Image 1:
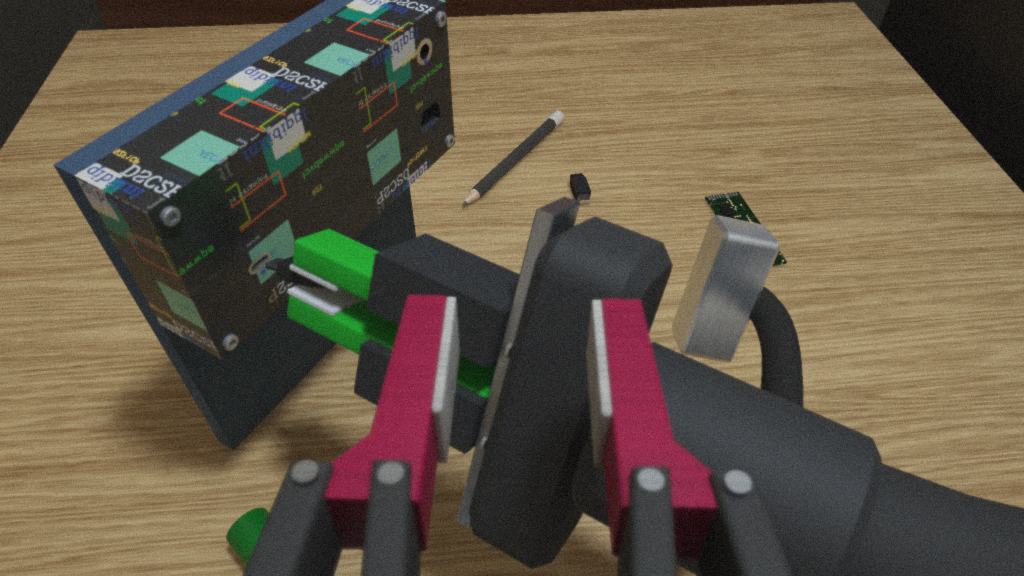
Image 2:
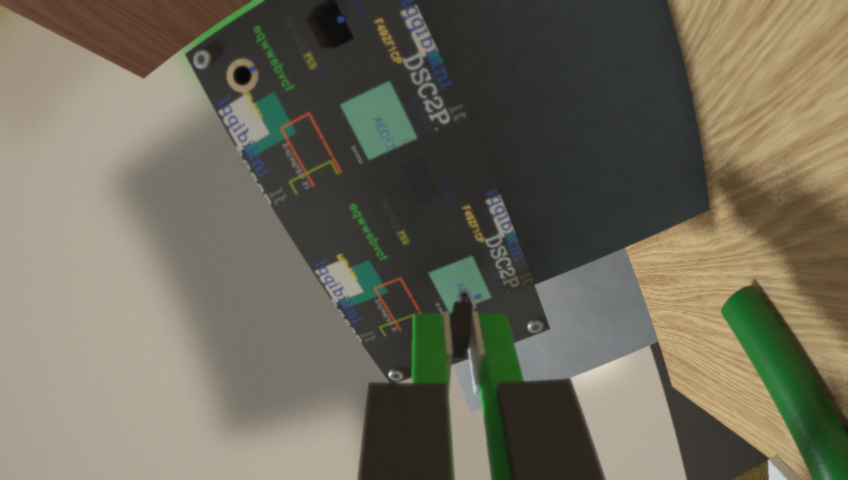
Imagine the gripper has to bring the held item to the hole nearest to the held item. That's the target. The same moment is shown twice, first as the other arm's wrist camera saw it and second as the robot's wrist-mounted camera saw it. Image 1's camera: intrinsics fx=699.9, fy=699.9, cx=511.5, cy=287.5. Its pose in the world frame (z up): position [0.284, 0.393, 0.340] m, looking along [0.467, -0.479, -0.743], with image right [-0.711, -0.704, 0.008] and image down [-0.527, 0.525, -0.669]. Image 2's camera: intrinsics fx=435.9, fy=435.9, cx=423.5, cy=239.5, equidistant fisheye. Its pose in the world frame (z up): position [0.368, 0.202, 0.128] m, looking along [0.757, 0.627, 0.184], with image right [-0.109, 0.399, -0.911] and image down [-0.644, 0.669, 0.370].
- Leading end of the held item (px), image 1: [271, 263]
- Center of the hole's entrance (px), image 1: [259, 263]
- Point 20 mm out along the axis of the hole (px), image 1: [300, 283]
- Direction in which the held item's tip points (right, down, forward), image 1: [-0.92, -0.21, 0.33]
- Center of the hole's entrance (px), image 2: [466, 300]
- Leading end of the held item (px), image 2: [463, 304]
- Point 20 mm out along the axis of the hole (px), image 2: [471, 334]
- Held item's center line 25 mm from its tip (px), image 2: [458, 343]
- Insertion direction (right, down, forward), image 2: [-0.01, -0.46, 0.89]
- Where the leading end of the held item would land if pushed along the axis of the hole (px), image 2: [462, 297]
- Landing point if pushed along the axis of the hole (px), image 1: [262, 258]

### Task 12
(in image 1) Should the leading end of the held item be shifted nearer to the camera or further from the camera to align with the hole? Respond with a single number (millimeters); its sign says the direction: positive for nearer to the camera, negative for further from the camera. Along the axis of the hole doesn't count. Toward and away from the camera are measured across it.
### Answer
0

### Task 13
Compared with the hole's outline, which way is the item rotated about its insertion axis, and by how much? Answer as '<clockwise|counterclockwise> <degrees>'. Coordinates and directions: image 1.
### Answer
clockwise 25

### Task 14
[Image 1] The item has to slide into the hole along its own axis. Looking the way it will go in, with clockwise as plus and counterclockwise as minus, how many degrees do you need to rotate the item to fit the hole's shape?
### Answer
-25°

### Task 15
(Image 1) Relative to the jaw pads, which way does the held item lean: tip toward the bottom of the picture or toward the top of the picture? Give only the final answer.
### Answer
Down

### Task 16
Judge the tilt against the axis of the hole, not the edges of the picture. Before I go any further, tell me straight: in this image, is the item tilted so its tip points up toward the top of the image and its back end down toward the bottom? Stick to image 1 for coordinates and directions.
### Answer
No

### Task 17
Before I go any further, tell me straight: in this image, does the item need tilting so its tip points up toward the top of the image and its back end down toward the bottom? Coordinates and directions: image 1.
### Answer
Yes
